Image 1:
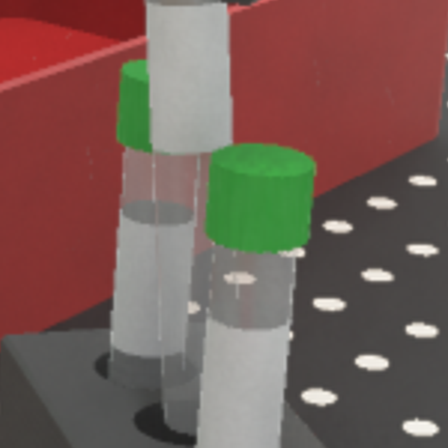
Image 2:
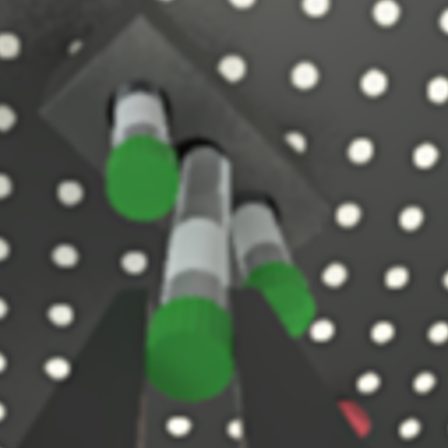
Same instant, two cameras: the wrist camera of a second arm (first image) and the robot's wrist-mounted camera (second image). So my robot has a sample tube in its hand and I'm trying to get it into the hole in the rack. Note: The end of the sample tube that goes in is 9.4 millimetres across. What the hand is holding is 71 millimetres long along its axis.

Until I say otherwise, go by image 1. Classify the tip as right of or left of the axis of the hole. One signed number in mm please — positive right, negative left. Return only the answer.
+1.8

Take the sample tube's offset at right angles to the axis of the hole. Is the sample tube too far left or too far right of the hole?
right

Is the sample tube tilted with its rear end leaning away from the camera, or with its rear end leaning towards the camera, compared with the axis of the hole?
Away
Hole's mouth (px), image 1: (188, 422)
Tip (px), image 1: (202, 421)
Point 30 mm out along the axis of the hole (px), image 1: (207, 190)
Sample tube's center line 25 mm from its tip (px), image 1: (195, 224)
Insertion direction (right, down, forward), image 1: [-0.11, 0.96, 0.28]
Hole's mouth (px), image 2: (195, 166)
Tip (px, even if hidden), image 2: (205, 167)
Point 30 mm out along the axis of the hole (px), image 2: (210, 228)
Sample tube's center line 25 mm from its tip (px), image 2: (201, 218)
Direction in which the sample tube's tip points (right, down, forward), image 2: [0.05, -0.27, 0.96]
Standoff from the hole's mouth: 0.7 mm
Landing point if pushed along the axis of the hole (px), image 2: (205, 166)
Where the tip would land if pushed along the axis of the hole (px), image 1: (202, 426)

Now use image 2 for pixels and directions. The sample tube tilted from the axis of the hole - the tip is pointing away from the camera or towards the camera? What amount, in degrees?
2° away
